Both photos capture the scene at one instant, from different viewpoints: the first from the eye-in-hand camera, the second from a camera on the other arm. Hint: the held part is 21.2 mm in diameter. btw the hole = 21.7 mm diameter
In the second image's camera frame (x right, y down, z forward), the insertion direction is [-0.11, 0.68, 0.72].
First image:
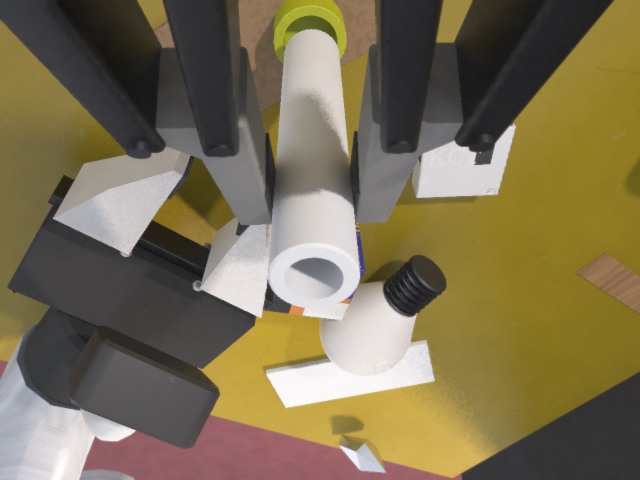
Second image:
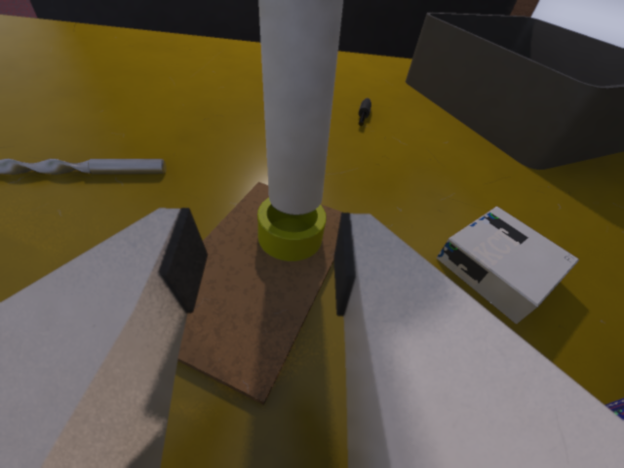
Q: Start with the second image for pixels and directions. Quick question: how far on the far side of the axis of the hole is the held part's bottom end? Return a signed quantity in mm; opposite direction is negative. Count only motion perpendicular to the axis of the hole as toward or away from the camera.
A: -0.6
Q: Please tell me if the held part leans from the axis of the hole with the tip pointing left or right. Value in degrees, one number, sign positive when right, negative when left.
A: 3
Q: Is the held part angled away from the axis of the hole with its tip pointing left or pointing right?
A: Right
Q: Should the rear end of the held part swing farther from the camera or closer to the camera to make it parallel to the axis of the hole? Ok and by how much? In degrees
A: Closer, 1°
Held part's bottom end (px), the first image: (311, 56)
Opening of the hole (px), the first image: (310, 42)
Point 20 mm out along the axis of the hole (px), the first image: (312, 66)
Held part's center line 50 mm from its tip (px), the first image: (312, 122)
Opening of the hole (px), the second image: (292, 213)
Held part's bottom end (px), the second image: (295, 196)
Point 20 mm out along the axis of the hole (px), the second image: (296, 175)
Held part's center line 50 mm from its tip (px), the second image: (299, 58)
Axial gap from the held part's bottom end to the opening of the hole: 10.1 mm
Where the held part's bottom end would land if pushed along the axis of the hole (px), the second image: (293, 214)
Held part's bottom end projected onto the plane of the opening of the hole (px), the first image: (310, 44)
